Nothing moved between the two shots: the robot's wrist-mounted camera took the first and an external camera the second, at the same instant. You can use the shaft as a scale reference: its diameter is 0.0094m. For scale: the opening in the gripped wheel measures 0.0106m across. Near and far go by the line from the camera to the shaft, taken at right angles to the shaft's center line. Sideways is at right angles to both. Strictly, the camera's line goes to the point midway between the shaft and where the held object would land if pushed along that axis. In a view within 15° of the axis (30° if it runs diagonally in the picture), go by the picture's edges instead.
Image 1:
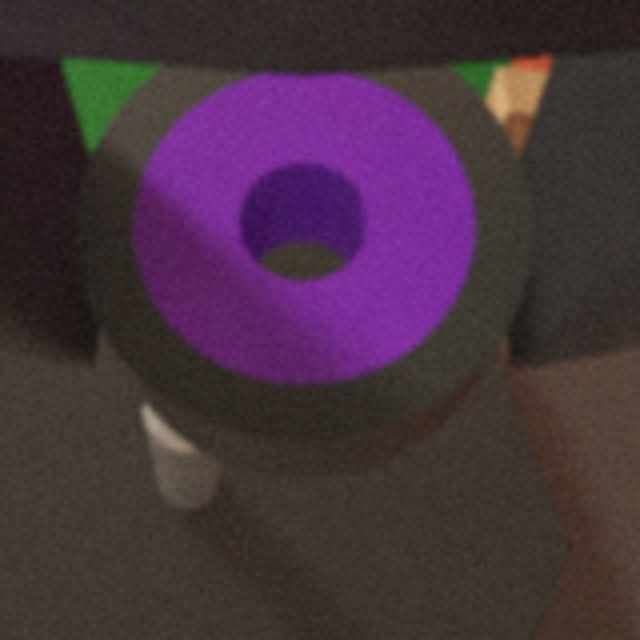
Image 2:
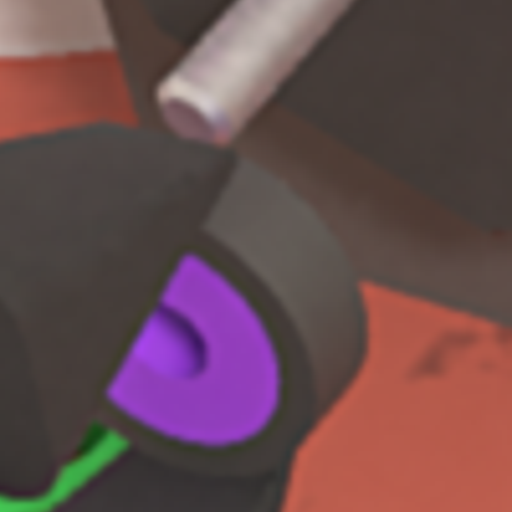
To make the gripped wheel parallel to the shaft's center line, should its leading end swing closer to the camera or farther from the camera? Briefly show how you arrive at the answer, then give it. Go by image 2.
If it were straight, the gripped wheel would be seen about 57° from end-on
It's seen about 48° from end-on
Its back end leans 57 - 48 = 9° closer to the camera, so its leading end points farther from the camera
Answer: closer
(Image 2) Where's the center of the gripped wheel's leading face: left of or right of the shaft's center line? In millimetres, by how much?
right, 13.7 mm
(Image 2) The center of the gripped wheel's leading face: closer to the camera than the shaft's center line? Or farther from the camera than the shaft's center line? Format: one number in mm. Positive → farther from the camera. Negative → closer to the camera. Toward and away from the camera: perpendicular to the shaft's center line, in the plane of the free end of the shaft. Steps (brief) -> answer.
Image 2: leading end at (224, 273), shaft at (188, 121)
Image 1: leading end at (302, 291), shaft at (188, 405)
Let g be the gap along the axis, d the offset away from image 2's camera, and s the offset to the right in image 2
s ≈ 13.7 mm
In image 2 it looks 10.1 mm out along the axis: 0.83 g + 0.56 d - 0.01 s = 10.1
In image 1 it looks 11.0 mm out along the axis: 0.23 g - 0.66 d + 0.72 s = 11.0
Solving: g = 10.9 mm, d = 2.1 mm
Answer: +2.1
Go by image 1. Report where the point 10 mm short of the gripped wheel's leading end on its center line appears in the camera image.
(303, 240)
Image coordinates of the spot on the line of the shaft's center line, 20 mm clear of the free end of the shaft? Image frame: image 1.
(188, 350)
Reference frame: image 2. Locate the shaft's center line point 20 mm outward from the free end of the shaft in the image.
(89, 234)
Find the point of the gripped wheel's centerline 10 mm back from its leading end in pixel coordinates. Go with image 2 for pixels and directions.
(180, 324)
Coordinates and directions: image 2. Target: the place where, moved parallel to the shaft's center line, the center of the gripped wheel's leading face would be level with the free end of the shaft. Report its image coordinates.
(277, 212)
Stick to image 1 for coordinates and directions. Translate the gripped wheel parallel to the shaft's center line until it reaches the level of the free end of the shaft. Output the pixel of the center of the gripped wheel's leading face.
(289, 328)
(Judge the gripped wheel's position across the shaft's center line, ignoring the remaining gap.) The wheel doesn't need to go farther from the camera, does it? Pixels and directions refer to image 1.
No, it doesn't.
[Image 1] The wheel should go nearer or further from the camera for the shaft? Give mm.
Nearer, 10.7 mm.
